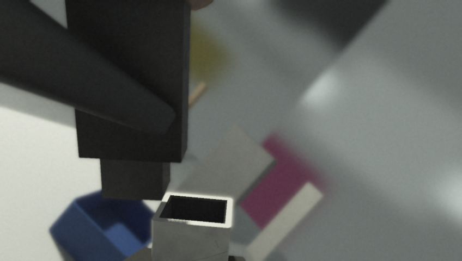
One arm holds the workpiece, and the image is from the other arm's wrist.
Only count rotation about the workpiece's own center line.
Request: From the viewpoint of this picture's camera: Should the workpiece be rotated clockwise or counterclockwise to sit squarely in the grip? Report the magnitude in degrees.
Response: counterclockwise, 26°
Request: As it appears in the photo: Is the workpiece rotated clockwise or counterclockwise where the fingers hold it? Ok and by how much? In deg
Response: clockwise, 26°
